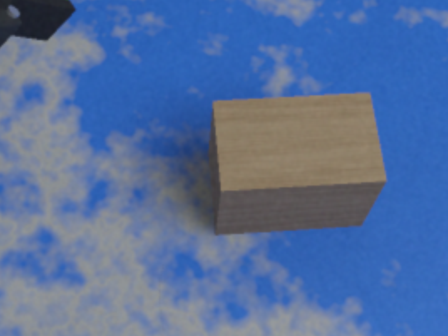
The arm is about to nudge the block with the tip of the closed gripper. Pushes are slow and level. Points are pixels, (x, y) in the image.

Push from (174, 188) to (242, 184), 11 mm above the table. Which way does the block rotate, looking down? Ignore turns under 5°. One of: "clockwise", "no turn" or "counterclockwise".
no turn
